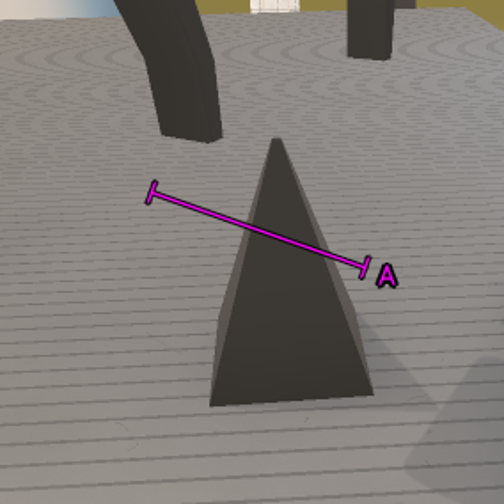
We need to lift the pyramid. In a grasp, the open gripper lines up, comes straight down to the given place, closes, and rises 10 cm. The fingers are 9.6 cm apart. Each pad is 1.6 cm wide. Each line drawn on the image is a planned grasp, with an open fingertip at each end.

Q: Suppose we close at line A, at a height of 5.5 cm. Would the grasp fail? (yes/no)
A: yes
